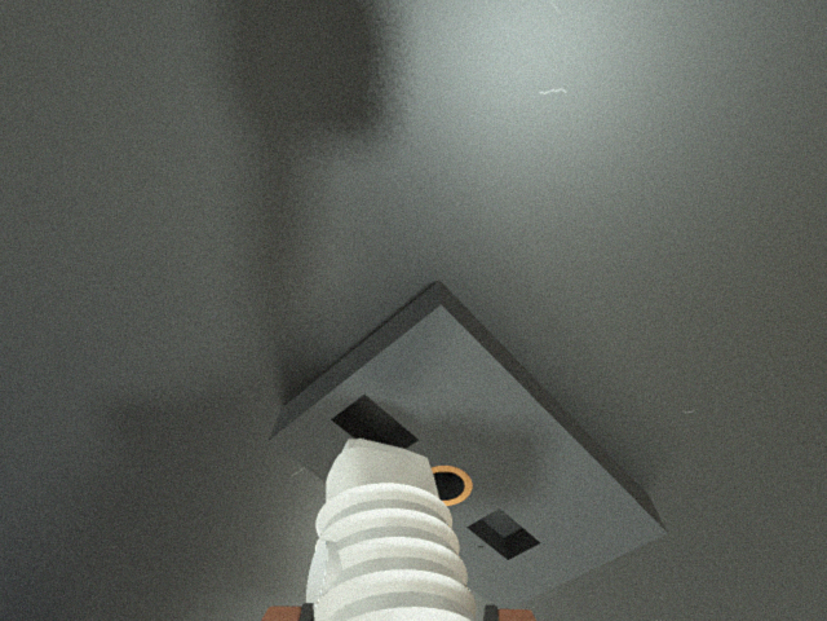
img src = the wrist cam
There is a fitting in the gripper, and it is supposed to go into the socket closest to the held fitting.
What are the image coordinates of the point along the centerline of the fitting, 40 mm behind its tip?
(394, 592)
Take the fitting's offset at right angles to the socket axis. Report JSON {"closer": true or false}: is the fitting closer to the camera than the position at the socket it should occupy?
{"closer": true}
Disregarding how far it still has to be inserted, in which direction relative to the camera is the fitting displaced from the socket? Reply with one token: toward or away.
toward
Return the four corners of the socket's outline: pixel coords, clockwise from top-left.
(330, 419), (364, 393), (419, 440), (385, 463)
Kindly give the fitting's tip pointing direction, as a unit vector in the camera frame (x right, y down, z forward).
[-0.16, -0.44, 0.89]
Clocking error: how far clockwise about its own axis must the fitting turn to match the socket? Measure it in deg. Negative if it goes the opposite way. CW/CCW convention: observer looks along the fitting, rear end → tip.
23
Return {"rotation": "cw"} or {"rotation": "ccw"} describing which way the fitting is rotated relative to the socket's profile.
{"rotation": "ccw"}
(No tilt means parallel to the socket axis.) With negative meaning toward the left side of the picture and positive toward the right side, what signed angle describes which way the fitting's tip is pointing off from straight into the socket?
-10°
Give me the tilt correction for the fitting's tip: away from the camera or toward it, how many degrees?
Toward the camera, 3°
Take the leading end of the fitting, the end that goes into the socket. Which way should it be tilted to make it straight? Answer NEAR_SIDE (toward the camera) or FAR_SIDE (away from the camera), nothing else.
NEAR_SIDE
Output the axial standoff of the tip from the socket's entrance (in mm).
11 mm
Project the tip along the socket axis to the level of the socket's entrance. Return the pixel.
(380, 427)
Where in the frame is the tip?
(377, 454)
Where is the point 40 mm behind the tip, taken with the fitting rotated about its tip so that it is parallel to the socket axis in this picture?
(359, 598)
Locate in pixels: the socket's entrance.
(375, 429)
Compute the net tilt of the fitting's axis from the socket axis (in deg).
10 deg
